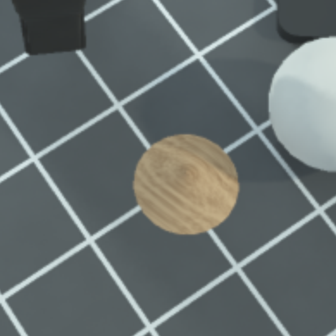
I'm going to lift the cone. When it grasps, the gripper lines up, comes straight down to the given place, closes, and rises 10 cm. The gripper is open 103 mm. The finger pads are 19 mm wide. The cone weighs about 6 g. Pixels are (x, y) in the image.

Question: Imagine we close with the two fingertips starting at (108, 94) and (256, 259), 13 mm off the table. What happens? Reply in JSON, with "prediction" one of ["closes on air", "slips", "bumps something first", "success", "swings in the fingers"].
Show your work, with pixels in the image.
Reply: Way in: clear.
The fingers overlap it by 2 mm from their tips.
They meet a corner or a slope.
That's too steep for friction to hold.
Answer: {"prediction": "slips"}
